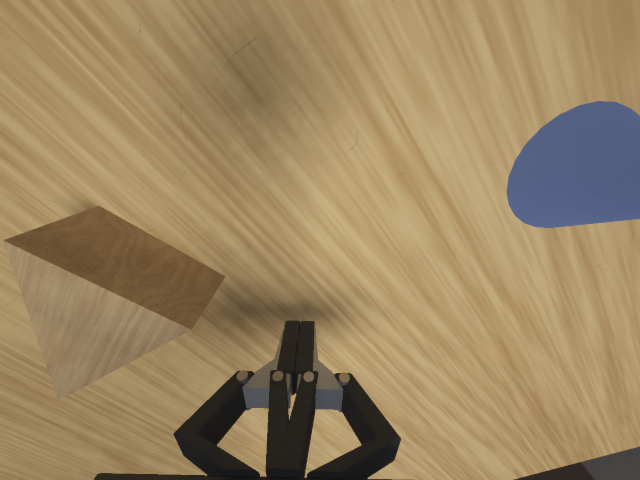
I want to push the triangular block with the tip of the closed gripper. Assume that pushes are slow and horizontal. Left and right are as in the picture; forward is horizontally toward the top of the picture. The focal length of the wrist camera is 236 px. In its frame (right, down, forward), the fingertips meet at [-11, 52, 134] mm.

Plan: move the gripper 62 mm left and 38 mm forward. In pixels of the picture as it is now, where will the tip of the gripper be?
[174, 275]

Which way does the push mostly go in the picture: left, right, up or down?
left

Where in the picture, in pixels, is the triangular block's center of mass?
[121, 303]

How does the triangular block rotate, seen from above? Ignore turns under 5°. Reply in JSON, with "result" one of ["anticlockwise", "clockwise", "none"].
{"result": "anticlockwise"}
